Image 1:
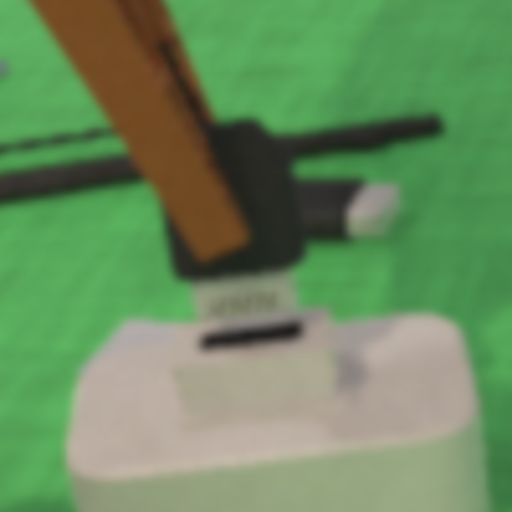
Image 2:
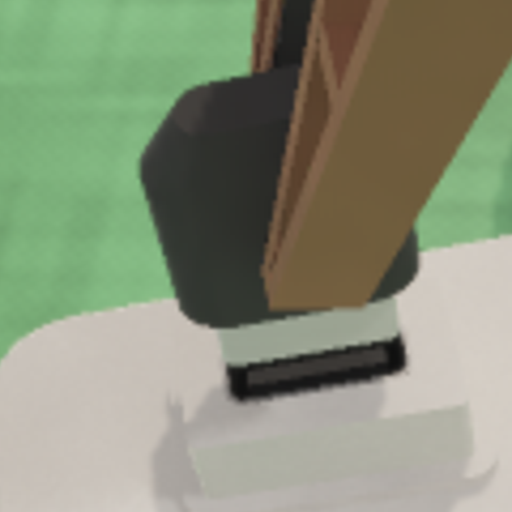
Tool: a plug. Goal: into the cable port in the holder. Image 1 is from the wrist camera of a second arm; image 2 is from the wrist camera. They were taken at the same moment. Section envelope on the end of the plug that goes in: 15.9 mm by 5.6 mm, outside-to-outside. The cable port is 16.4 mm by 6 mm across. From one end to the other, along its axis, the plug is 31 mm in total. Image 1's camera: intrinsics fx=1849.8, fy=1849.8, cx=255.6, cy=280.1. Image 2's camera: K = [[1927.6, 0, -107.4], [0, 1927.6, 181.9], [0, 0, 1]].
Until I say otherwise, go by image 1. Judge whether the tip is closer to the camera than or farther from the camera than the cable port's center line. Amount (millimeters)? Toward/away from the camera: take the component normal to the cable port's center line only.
0 mm
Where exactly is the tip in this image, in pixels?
(246, 309)
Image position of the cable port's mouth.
(251, 336)
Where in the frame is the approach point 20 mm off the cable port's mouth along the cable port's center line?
(233, 223)
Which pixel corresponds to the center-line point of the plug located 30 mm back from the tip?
(218, 133)
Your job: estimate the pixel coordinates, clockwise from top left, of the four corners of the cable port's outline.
(201, 334), (302, 321), (303, 338), (200, 351)
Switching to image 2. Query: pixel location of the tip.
(308, 329)
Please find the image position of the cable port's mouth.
(314, 361)
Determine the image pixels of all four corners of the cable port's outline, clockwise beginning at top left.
(223, 351), (398, 320), (410, 372), (230, 402)
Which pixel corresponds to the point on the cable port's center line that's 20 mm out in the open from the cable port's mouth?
(283, 224)
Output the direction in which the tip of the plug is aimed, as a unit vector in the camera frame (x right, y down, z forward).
[0.29, 0.65, 0.71]
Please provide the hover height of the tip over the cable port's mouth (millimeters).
5 mm
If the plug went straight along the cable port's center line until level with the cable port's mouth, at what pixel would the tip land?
(315, 361)
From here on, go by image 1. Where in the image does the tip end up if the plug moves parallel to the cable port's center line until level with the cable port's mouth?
(251, 336)
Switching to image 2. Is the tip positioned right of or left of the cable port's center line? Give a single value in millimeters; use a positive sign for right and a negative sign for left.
0
